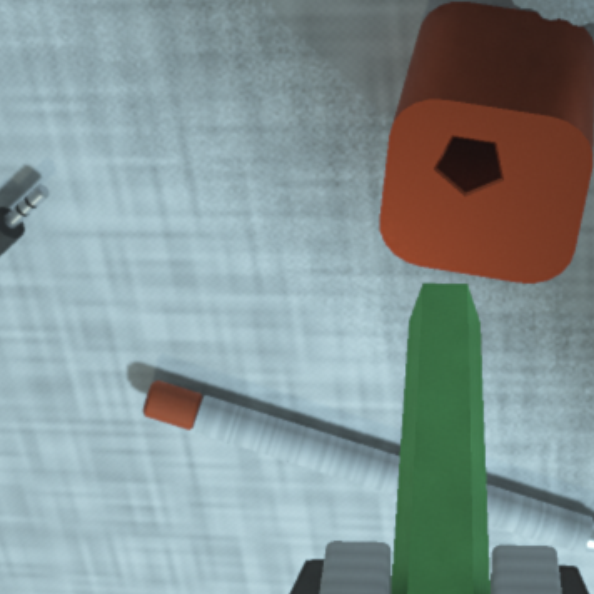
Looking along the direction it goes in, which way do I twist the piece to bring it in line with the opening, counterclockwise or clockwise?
Twist it 7° clockwise.
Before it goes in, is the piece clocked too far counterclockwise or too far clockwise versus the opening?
counterclockwise
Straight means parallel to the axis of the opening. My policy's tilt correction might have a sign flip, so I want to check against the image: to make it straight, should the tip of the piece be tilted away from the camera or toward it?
The tip should be tilted toward the camera.
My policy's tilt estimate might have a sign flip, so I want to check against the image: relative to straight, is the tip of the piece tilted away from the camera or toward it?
The tip is tilted away from the camera.
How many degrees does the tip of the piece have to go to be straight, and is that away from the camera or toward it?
11°, toward the camera
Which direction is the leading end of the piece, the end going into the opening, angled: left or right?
left
